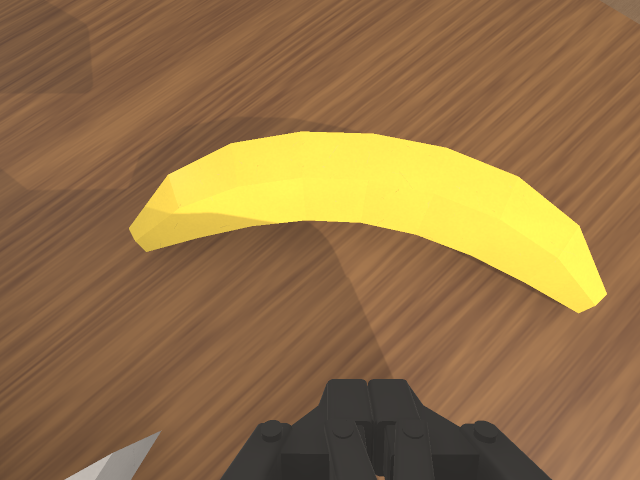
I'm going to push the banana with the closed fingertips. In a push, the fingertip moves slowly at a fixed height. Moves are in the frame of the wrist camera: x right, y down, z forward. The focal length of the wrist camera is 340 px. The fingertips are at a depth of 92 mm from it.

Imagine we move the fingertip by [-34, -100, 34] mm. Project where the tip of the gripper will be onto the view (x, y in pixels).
[262, 91]

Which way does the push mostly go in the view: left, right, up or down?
up

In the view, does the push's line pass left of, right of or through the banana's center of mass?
Left of it

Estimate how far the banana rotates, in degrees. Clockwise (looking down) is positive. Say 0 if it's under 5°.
36
